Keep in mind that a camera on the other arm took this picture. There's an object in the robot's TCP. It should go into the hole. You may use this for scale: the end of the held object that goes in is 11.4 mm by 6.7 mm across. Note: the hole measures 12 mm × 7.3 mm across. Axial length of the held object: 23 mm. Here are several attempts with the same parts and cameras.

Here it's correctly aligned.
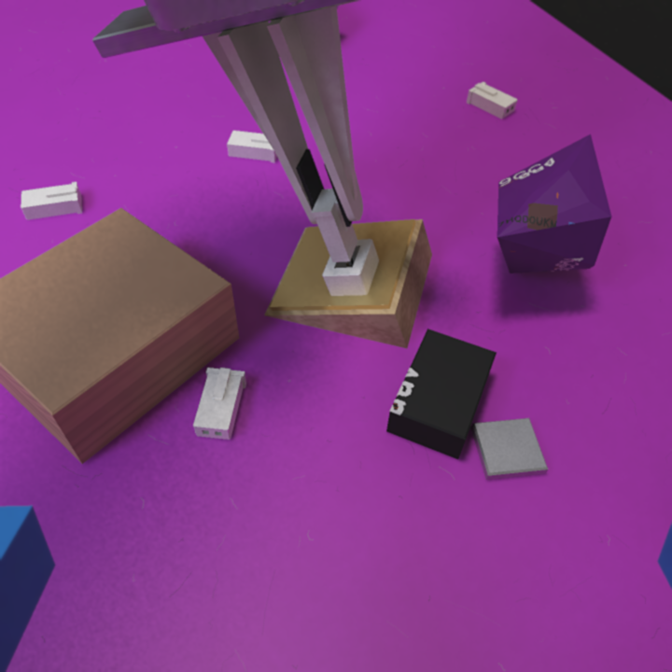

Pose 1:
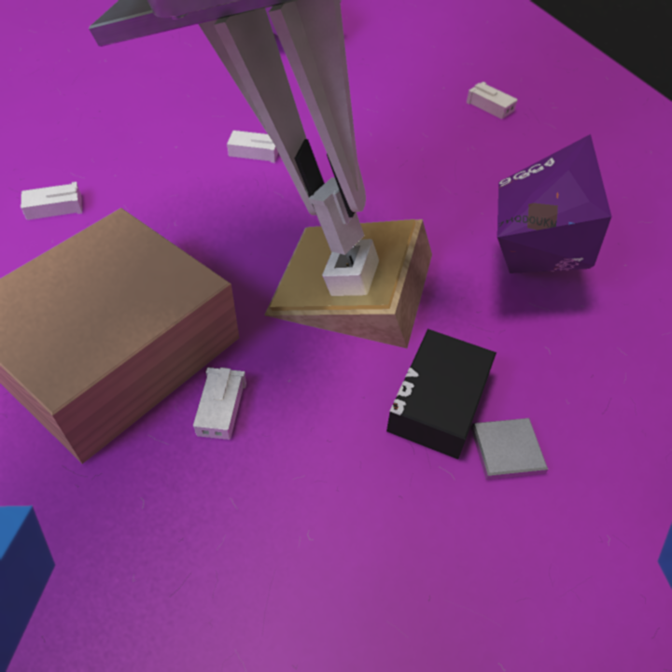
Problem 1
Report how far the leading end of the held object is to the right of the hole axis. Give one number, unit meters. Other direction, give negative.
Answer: 0.0018
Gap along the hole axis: 0.0059 m
